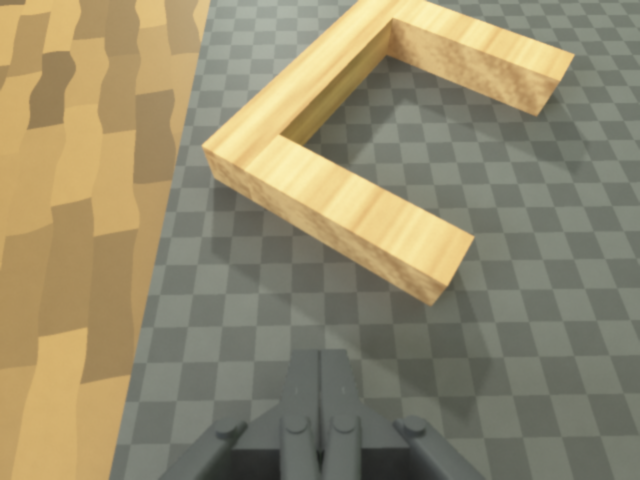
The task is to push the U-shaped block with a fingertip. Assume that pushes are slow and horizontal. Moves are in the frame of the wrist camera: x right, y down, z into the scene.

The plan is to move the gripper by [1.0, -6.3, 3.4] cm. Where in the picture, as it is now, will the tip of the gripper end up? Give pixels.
[345, 191]

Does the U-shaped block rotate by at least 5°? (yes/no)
no
